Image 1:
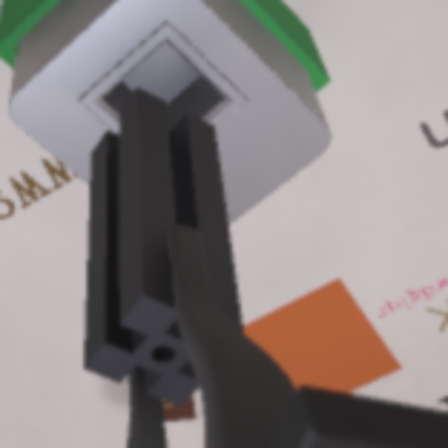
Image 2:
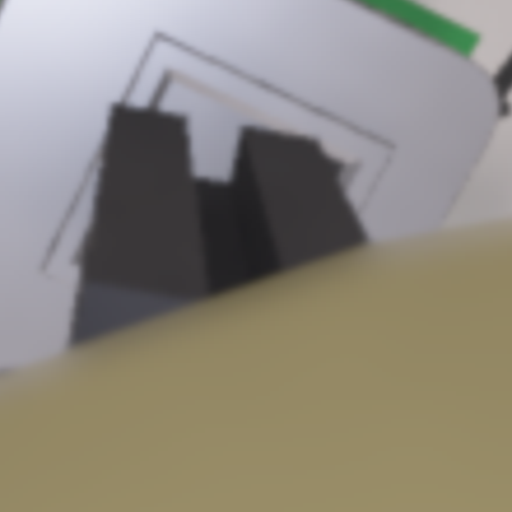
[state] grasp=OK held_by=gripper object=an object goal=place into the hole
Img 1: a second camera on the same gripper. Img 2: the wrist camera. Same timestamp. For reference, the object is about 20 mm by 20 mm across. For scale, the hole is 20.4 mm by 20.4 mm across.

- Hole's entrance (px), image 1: [163, 101]
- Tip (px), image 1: [152, 139]
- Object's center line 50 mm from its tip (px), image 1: [160, 300]
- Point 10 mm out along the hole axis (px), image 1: [166, 123]
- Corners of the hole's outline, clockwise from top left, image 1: [100, 101], [166, 44], [226, 101], [161, 154]
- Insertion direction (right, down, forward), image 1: [-0.04, -0.55, 0.83]
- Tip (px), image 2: [193, 220]
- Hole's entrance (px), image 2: [215, 212]
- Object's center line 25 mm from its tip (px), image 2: [200, 292]
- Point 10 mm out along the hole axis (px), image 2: [225, 235]
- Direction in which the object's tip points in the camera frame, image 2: [0.09, -0.35, 0.93]
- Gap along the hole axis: 12 mm
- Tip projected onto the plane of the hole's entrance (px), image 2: [182, 192]
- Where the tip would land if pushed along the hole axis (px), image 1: [149, 111]
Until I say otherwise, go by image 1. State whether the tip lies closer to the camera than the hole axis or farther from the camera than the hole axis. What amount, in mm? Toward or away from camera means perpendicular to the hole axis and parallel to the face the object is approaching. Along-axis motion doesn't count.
Farther, 2 mm
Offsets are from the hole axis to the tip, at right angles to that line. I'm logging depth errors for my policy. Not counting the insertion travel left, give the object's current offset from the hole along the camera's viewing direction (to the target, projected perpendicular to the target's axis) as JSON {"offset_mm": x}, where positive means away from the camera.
{"offset_mm": 2}
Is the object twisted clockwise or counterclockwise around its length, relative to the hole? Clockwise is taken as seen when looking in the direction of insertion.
Counterclockwise
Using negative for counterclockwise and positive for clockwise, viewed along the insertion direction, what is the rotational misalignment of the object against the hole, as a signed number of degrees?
-15.6°
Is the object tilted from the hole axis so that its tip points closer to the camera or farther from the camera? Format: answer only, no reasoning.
Closer
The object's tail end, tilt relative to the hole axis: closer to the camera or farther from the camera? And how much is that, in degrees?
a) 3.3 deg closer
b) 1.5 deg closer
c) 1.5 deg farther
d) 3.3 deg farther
d
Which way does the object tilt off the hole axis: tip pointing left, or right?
Right
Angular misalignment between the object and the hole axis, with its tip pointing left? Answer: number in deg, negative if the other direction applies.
-1.7
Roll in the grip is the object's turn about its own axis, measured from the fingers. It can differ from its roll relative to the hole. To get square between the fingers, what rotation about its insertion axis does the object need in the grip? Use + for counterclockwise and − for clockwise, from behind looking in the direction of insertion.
14.6°
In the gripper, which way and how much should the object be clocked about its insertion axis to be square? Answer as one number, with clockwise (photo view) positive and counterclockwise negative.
-14.6°
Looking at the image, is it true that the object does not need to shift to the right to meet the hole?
No
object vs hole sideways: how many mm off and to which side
3 mm, left
